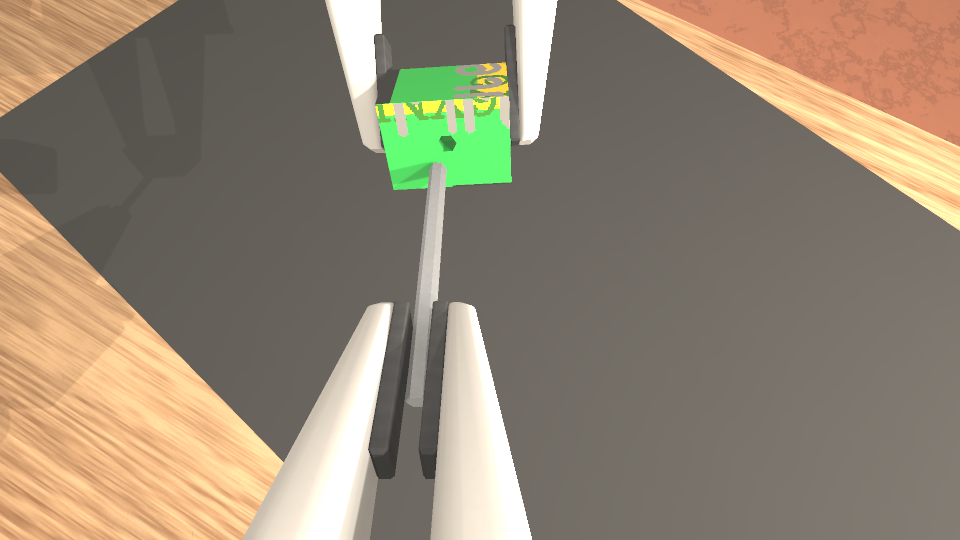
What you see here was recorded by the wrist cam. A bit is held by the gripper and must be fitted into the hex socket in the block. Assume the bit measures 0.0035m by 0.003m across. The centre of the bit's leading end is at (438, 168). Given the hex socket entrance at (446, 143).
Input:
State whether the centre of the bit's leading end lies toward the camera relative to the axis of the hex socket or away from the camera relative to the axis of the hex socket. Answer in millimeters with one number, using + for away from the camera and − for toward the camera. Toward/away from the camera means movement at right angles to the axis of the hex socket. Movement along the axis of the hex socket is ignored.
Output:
5
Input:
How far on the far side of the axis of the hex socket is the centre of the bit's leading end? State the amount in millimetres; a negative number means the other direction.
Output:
5
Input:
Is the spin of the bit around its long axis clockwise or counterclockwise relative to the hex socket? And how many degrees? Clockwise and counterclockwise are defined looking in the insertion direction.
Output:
Clockwise, 1°
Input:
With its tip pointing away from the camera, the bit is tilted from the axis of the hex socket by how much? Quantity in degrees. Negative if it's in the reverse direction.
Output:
-6
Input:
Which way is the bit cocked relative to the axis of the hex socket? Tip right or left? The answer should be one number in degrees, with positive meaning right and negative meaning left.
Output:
-1
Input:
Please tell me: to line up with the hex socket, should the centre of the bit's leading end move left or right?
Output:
Right
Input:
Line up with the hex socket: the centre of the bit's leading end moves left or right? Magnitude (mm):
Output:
Right, 1 mm
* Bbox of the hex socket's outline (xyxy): [437, 135, 456, 151]
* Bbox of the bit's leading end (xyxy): [430, 161, 446, 174]
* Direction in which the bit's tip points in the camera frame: [0.00, -0.76, 0.65]
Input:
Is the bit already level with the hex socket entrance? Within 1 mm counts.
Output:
Yes
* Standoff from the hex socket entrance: 0 mm
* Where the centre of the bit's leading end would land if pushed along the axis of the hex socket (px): (438, 167)
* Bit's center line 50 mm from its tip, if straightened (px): (412, 379)
